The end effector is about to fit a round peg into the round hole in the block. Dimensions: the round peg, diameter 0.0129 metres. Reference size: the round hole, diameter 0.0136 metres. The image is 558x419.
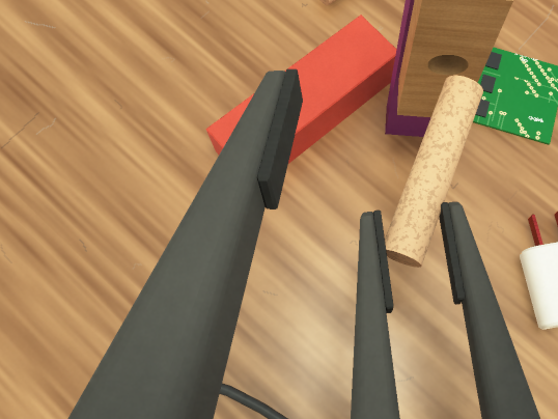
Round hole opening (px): (447, 65)
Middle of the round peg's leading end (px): (464, 86)
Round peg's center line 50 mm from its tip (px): (412, 226)
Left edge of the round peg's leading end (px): (445, 81)
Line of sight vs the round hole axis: 60°
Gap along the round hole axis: 10 mm
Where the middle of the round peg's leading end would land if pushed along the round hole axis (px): (464, 60)
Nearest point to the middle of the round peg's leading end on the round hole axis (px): (447, 90)

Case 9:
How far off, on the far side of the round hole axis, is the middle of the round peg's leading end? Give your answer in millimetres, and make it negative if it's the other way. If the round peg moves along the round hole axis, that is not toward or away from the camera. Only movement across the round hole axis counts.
-3

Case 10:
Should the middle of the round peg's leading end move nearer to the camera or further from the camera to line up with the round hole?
Further

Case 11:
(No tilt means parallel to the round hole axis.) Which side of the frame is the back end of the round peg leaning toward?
Left

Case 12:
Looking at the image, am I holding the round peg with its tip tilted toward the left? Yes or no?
No

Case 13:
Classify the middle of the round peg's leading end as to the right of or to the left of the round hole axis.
Right
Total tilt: 18°
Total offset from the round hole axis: 6 mm
